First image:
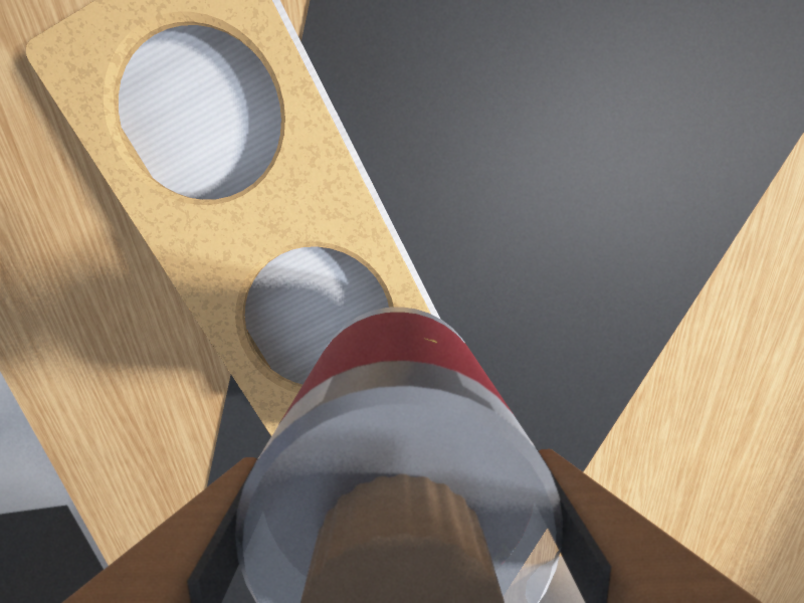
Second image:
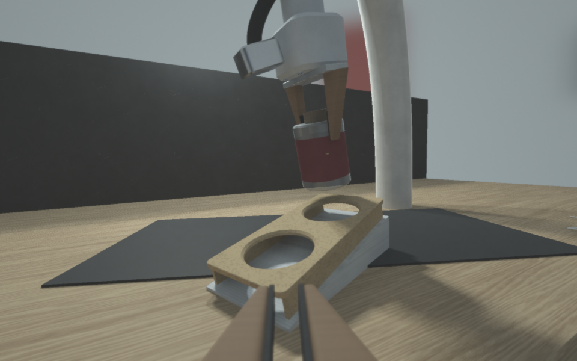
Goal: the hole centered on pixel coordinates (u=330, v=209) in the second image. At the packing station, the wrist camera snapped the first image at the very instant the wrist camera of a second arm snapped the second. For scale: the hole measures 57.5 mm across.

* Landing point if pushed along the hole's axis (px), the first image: [396, 364]
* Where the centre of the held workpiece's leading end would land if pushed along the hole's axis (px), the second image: [328, 198]
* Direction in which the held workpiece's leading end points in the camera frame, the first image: [-0.02, -0.17, 0.99]
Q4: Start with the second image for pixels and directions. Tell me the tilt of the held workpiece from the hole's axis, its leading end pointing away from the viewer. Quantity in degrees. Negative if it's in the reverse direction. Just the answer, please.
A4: 1
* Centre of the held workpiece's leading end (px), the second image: [326, 183]
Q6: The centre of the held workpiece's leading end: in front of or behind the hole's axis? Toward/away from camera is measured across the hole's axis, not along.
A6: Behind
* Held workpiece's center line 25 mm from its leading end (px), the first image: [397, 416]
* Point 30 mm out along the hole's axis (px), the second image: [327, 181]
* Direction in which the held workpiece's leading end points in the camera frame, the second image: [0.18, 0.95, 0.25]
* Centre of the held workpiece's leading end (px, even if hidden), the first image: [397, 383]
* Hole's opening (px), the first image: [315, 322]
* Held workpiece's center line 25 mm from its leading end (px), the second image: [323, 162]
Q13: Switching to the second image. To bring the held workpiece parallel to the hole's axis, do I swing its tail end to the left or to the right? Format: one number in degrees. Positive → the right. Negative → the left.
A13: 2
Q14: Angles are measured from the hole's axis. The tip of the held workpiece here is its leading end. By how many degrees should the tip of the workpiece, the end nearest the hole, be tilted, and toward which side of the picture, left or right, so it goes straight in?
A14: 2° to the left
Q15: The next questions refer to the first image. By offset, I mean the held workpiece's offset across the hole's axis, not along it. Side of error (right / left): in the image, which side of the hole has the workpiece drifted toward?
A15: Right
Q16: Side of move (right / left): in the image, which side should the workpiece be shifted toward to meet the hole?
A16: Left
